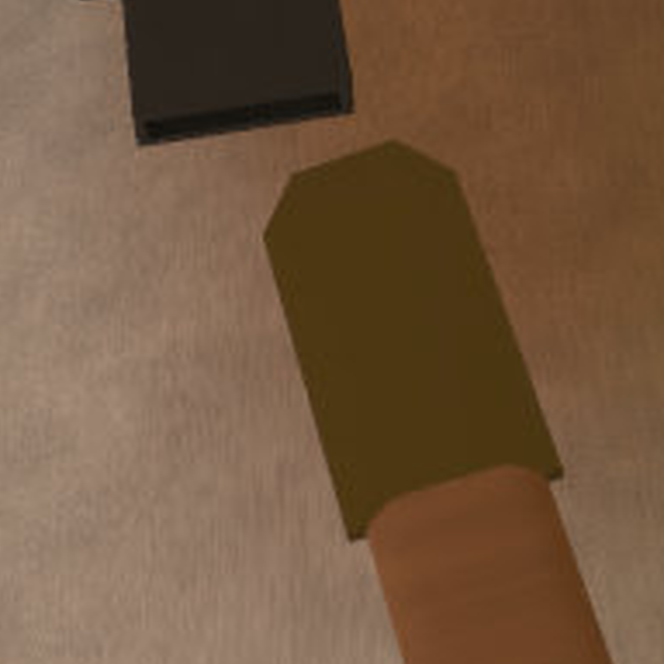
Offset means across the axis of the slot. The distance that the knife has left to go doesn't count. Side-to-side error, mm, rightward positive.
10.6 mm

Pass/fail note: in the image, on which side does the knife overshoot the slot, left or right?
Right

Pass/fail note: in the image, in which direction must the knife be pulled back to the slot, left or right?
Left

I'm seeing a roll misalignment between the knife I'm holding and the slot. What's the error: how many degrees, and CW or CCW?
8° CCW

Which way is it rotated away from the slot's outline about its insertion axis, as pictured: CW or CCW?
CCW

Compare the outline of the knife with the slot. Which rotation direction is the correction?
Clockwise

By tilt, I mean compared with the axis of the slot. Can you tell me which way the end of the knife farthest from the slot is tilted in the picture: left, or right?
Right
